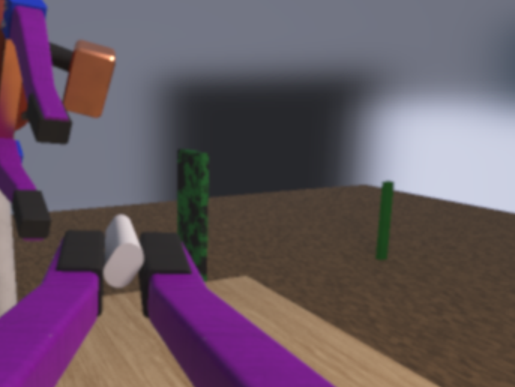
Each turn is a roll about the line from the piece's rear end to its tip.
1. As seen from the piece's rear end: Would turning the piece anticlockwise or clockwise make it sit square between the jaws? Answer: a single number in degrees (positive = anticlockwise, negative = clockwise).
31
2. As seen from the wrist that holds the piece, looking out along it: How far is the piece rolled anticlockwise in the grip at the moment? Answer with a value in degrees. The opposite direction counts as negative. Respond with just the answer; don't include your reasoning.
-31
